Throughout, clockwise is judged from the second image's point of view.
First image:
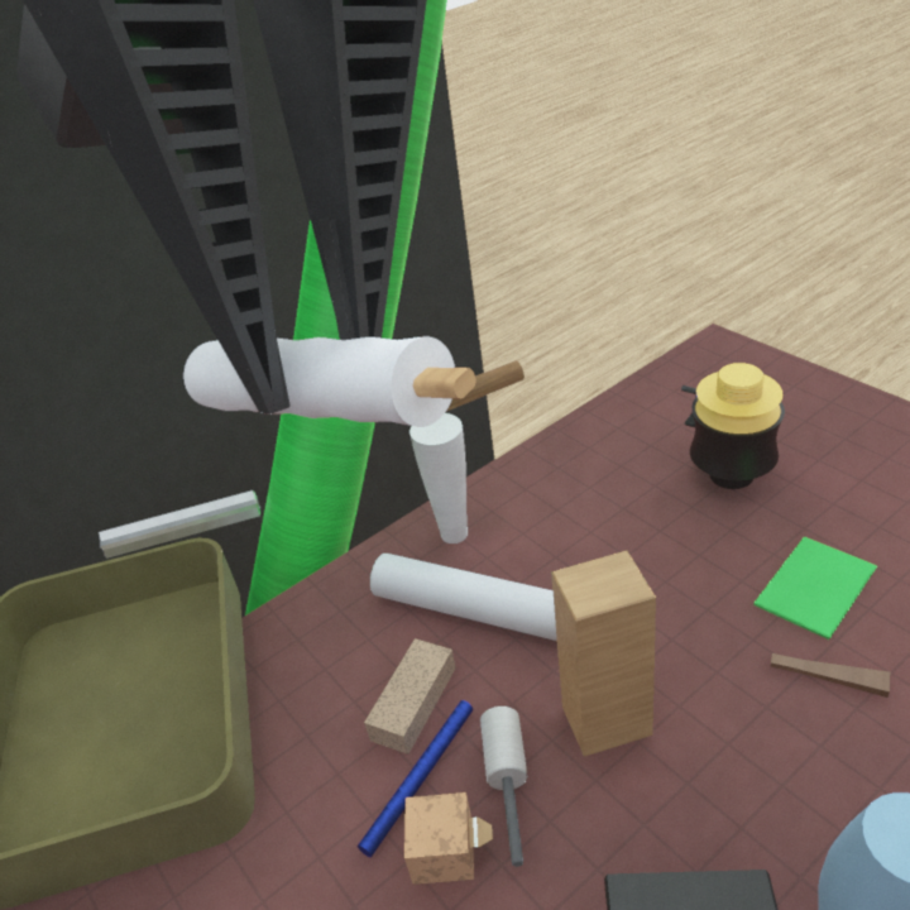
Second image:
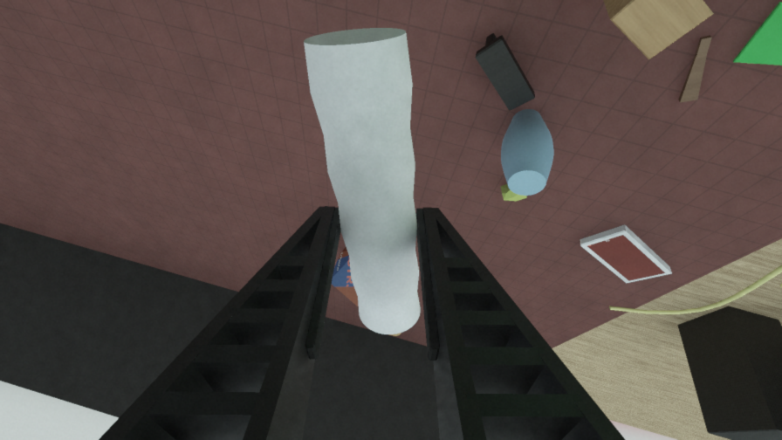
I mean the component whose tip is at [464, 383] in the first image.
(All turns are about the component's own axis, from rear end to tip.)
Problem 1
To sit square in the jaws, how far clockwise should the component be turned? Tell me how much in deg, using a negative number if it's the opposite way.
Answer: -17
